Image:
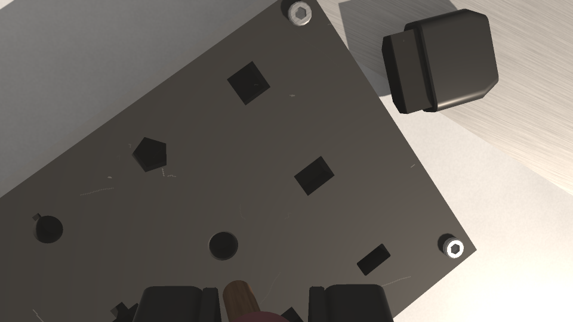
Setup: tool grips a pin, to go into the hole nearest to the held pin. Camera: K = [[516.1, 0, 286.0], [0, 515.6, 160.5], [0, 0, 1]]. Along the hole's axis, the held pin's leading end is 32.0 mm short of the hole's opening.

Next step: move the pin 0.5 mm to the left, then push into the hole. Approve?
No. That move goes the wrong way. Shift the pin 0.5 mm to the right. Then guide it straight in.
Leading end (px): [237, 294]
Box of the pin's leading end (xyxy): [222, 280, 252, 308]
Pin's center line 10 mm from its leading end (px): [245, 317]
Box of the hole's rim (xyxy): [209, 232, 236, 259]
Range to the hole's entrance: 12.9 cm
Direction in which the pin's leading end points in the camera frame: [-0.22, -0.12, 0.97]
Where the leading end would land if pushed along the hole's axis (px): [220, 245]
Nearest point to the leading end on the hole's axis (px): [240, 294]
